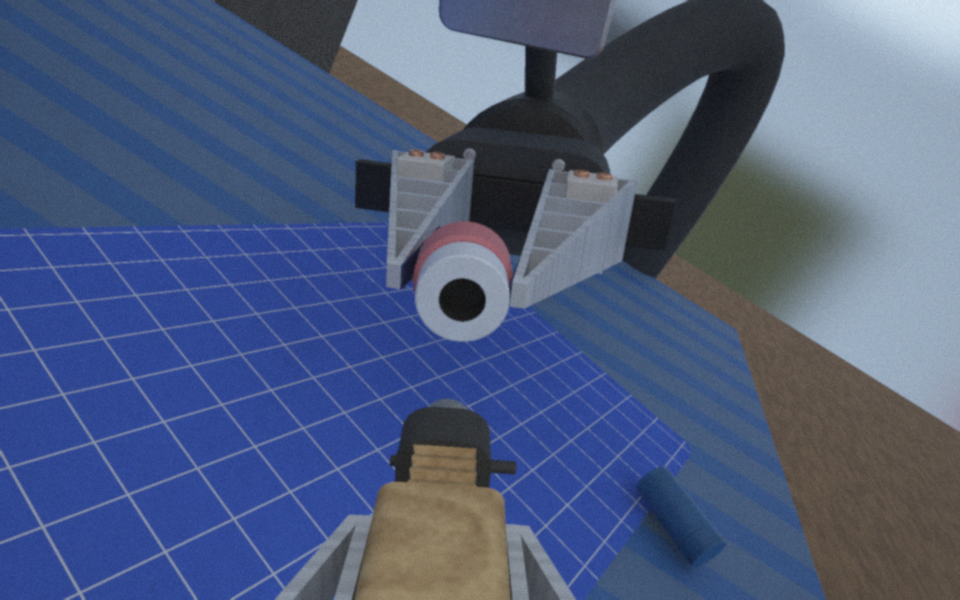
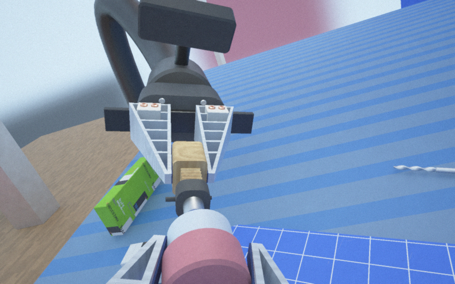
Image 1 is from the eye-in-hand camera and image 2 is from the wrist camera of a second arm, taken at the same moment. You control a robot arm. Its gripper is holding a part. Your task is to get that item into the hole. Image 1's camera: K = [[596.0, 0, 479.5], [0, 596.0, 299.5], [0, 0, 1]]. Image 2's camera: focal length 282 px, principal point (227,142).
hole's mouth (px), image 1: (462,300)
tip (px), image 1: (447,418)
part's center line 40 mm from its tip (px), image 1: (434,577)
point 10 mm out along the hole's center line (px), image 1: (461,318)
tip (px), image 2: (194,217)
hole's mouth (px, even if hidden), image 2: (199,234)
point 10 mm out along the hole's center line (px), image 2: (196,215)
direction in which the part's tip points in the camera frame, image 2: [0.19, 0.43, -0.88]
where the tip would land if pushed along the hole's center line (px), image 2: (200,264)
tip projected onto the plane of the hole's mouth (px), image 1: (452,355)

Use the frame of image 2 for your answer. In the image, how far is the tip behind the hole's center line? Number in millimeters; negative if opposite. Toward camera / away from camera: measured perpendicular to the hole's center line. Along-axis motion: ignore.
15.1

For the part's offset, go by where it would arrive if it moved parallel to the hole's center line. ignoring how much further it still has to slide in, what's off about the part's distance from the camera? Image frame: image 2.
it's too far

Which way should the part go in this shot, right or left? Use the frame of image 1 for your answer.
It should go right.

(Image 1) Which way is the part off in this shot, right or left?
It's off to the left.
